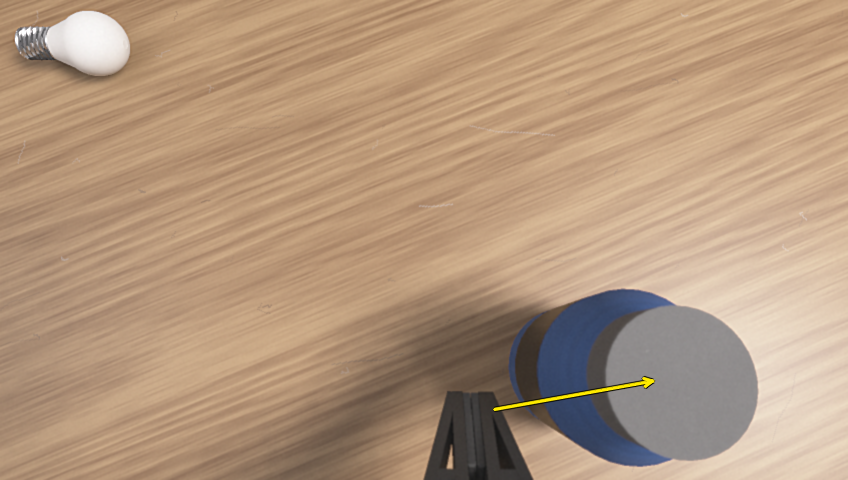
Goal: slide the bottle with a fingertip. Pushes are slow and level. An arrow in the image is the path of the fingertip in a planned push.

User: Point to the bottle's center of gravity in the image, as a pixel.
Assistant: (602, 371)

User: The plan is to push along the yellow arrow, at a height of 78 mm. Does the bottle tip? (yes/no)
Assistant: yes
